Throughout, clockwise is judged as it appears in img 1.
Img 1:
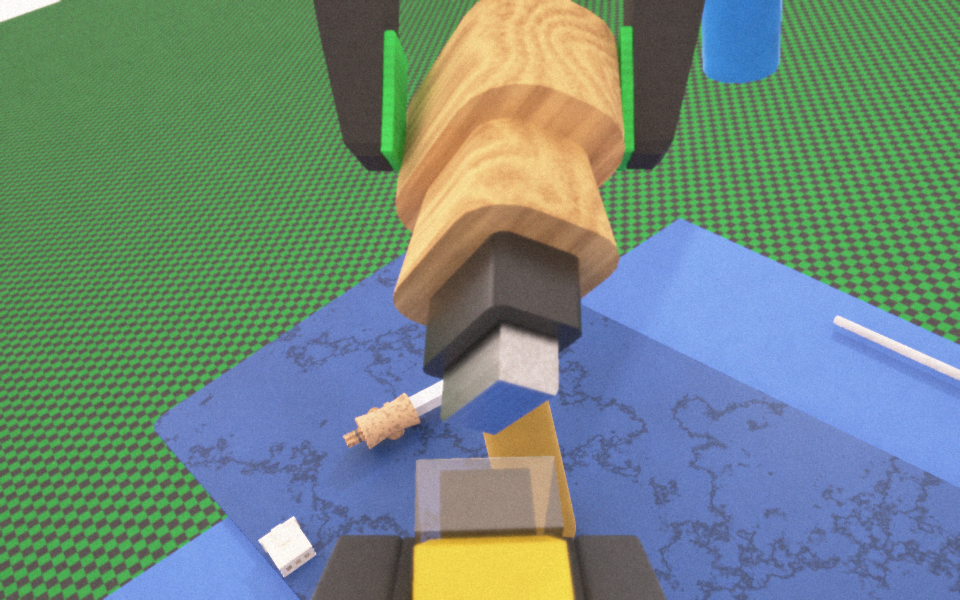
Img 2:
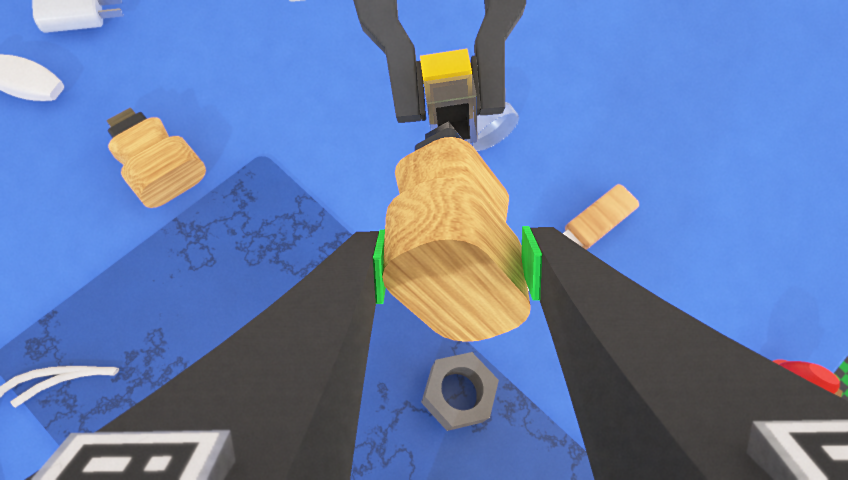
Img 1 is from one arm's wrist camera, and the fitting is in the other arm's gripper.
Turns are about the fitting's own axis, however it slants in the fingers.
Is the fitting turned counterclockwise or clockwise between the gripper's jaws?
Clockwise

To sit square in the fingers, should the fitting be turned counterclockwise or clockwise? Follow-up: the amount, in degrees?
Counterclockwise, 31.9°
